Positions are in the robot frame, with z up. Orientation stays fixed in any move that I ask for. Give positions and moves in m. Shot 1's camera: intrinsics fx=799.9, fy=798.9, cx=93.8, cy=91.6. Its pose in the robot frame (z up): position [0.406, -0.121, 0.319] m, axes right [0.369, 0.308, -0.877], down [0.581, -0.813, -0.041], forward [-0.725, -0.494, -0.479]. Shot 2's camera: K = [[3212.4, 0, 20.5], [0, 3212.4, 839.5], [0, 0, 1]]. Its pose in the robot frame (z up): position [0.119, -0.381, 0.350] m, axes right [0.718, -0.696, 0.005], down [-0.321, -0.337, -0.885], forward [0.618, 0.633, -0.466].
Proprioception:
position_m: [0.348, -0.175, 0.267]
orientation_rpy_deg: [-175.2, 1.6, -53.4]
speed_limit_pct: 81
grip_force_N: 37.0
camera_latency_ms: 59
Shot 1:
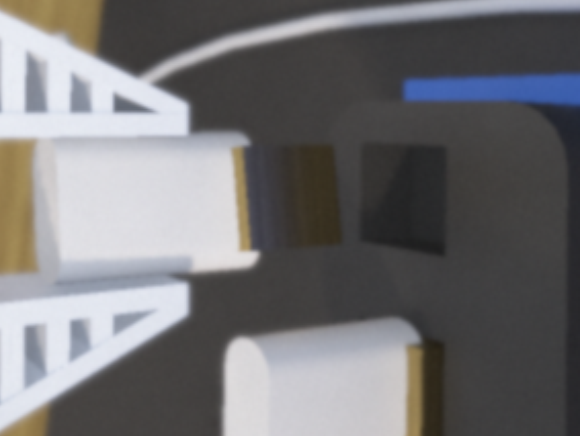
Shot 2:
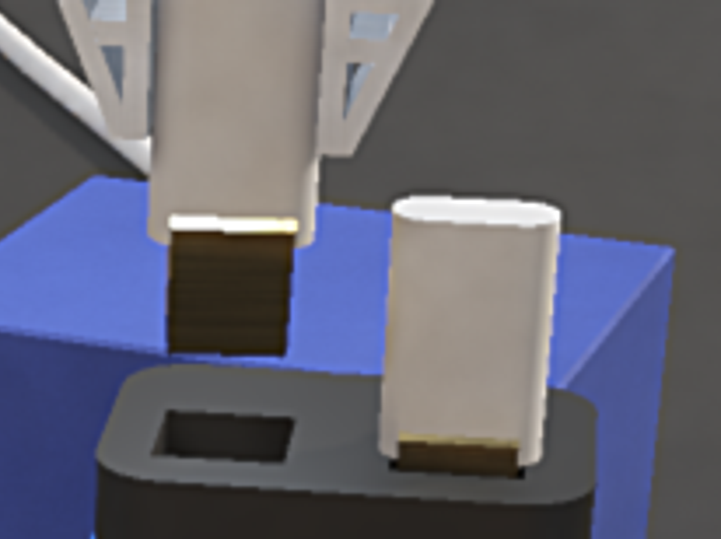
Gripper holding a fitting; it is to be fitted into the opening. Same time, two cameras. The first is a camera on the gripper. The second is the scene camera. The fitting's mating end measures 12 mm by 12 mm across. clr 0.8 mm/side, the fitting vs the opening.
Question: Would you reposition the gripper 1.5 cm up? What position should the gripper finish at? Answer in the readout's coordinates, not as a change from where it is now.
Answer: [0.348, -0.175, 0.282]

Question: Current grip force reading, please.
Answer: 37.0 N
